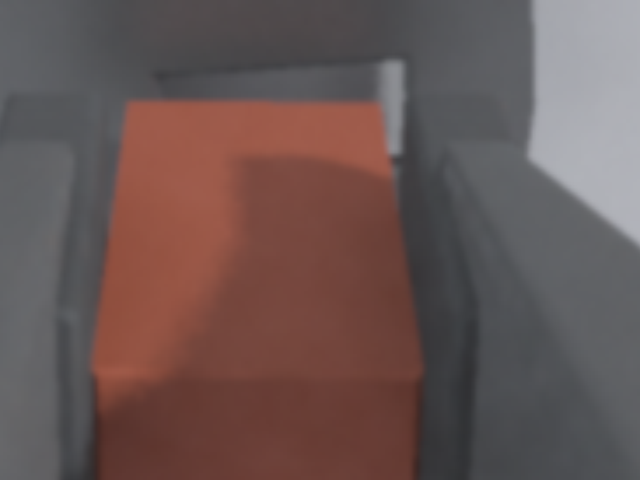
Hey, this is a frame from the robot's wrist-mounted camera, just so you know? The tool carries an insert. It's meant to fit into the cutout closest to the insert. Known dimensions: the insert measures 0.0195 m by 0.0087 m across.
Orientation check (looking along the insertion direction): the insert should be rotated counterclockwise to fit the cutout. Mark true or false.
True
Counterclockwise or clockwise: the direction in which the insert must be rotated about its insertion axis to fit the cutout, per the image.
counterclockwise
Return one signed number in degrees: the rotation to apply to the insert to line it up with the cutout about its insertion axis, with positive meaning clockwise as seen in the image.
-5
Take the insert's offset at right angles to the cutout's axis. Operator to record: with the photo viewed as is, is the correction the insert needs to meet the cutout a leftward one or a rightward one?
Rightward
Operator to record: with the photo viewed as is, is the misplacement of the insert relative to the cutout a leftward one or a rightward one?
Leftward
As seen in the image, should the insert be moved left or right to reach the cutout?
Right
